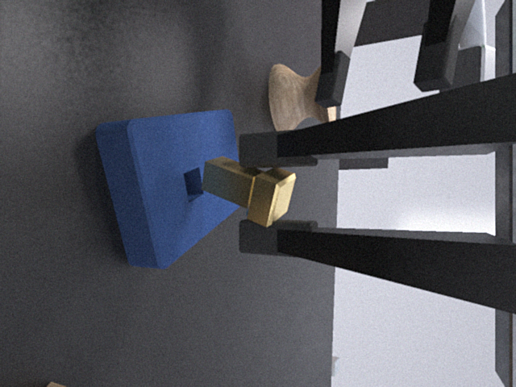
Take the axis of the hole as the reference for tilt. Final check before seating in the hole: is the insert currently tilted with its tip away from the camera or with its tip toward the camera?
It is tilted with its tip 3° away from the camera.

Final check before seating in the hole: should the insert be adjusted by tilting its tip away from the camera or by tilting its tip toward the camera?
It should be adjusted by tilting its tip 3° toward the camera.

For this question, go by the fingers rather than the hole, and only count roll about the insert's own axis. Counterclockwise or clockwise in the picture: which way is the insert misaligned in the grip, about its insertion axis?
counterclockwise

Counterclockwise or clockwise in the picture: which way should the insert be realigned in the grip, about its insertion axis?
clockwise

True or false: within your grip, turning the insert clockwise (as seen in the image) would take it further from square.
False

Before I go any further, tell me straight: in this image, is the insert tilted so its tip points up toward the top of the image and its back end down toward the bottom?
Yes

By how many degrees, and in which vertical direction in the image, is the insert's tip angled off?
20° up

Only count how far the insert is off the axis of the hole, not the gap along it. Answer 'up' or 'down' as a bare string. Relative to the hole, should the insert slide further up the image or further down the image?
down
